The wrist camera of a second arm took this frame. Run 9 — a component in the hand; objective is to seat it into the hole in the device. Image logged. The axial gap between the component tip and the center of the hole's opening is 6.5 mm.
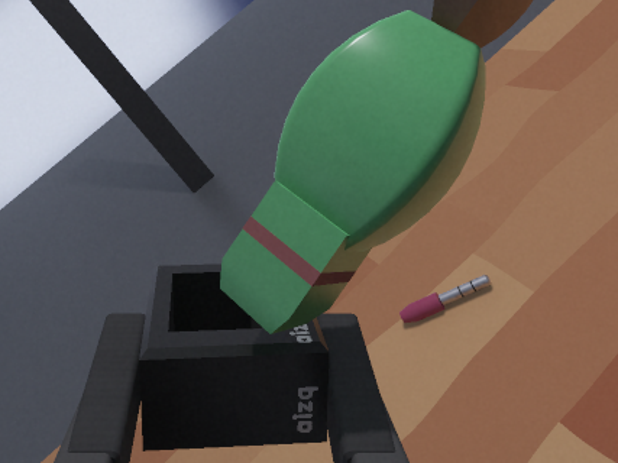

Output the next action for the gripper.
Swing the component's rear end 33.8 degrees to the left and 6.7 degrees nearer to the camera, pivoting on its tip. Turn it 36.3 degrees anticlockwise, as seen from its rear end. Move the component 0.008 m to the left and 0.015 m further from the camera. Then guide it straight in.
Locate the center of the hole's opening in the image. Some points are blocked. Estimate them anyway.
x=213, y=298
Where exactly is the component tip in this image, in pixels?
x=263, y=307
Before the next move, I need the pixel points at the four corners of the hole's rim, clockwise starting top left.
x=172, y=273, x=250, y=270, x=262, y=328, x=168, y=332
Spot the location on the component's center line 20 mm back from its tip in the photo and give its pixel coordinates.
x=343, y=190
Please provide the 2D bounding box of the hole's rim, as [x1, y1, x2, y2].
[168, 270, 262, 332]
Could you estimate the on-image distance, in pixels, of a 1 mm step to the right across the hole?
6.0
